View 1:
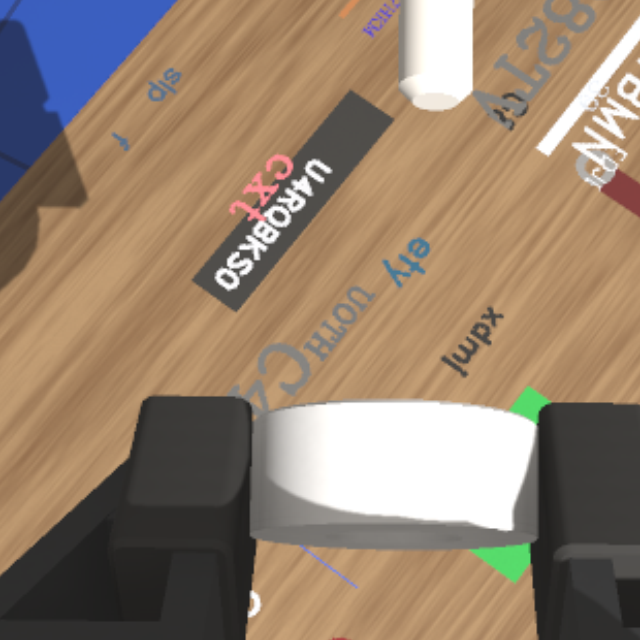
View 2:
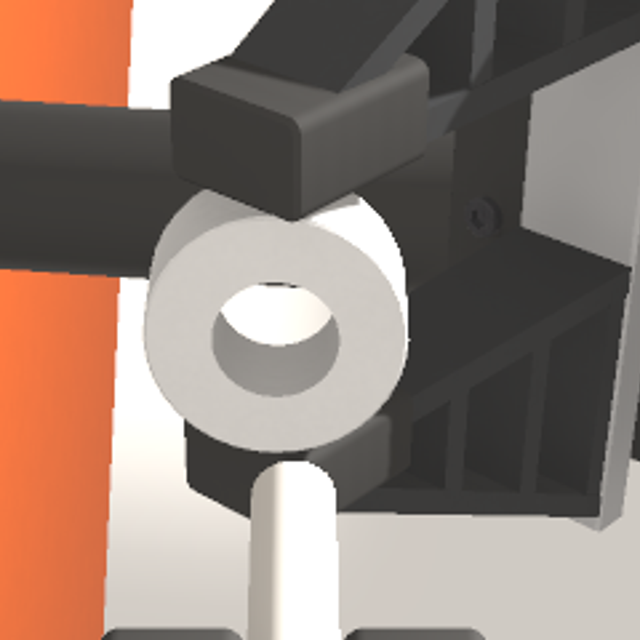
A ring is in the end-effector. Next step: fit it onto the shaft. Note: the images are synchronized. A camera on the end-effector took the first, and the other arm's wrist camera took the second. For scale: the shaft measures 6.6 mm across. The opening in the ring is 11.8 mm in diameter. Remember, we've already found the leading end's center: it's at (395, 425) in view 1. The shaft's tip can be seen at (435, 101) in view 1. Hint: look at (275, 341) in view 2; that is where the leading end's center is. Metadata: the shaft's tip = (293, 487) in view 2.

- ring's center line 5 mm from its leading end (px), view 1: (394, 482)
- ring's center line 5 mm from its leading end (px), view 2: (276, 314)
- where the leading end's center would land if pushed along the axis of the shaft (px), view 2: (273, 520)
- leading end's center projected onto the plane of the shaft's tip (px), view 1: (399, 108)
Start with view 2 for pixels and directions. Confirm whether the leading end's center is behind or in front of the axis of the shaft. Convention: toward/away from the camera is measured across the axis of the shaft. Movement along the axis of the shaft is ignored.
behind
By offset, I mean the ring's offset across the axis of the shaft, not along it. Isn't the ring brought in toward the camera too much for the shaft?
No
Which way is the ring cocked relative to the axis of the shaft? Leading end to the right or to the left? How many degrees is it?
left, 1°
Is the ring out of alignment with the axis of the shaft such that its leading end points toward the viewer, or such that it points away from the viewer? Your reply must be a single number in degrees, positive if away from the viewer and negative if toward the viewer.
0
